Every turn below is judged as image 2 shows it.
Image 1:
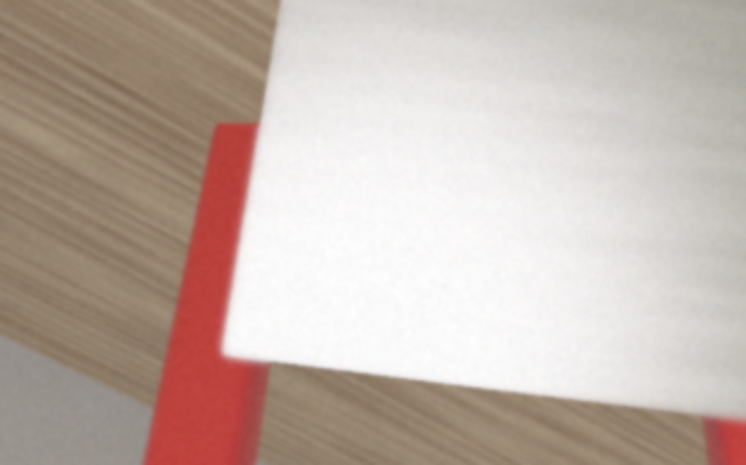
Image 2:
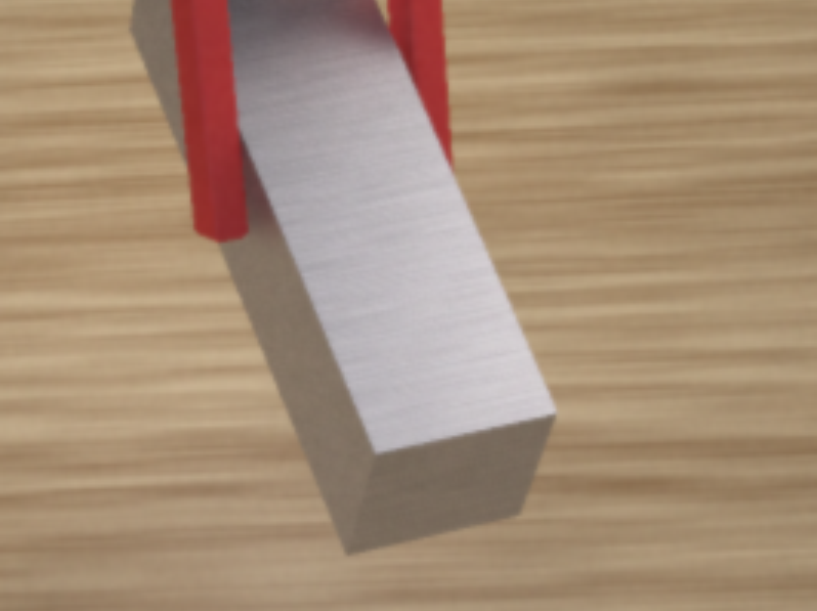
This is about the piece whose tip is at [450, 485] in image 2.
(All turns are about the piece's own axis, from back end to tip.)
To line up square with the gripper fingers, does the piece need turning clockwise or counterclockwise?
Clockwise
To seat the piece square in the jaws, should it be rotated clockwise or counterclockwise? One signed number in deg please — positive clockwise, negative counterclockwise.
7
